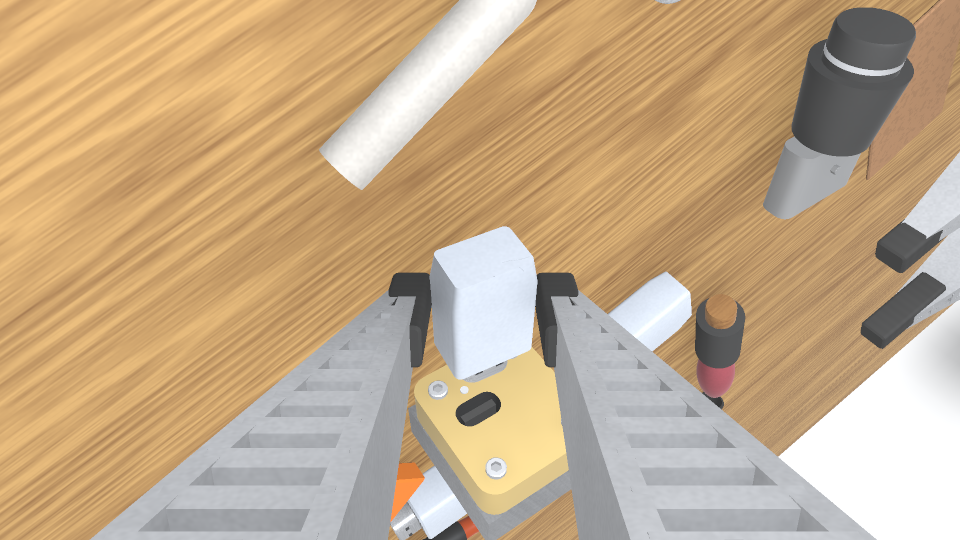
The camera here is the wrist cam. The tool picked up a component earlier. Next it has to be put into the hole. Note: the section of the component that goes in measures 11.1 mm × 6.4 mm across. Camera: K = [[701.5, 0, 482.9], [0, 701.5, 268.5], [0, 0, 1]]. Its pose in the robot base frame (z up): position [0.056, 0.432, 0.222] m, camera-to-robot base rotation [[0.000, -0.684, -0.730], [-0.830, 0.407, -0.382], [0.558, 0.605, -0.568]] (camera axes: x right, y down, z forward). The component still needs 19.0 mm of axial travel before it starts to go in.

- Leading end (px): [482, 366]
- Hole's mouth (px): [478, 408]
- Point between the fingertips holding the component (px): [483, 290]
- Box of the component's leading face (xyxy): [457, 350, 507, 383]
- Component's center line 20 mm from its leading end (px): [483, 305]
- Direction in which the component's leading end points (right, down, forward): [-0.01, 0.69, 0.73]
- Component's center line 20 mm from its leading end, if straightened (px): [482, 306]
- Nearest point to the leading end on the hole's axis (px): [477, 361]
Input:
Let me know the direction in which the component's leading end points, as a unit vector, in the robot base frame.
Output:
[-1.00, 0.01, 0.00]
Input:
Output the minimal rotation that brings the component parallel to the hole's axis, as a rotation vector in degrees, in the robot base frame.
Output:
[0, 0, 1]
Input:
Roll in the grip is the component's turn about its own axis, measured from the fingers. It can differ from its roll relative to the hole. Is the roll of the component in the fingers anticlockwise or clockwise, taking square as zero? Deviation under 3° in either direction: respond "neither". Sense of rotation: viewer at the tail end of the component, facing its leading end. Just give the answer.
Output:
Anticlockwise
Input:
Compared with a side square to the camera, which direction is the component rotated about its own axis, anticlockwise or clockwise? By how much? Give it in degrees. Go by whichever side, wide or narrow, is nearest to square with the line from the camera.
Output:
28° anticlockwise
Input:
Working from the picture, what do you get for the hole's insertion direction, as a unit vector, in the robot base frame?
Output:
[-1.00, 0.00, 0.00]
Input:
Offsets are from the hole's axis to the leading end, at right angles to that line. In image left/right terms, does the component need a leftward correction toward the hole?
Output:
Yes
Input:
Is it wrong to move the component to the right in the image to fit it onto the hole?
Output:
Yes
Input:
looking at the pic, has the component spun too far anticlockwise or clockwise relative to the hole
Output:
clockwise
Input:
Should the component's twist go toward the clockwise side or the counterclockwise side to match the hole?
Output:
counterclockwise
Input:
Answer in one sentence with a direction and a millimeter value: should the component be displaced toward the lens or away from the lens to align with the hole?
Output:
It should be displaced 1.3 mm away from the lens.
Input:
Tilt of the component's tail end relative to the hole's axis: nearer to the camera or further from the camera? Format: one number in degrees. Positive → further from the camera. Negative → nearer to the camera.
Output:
0
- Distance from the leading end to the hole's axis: 1.6 mm
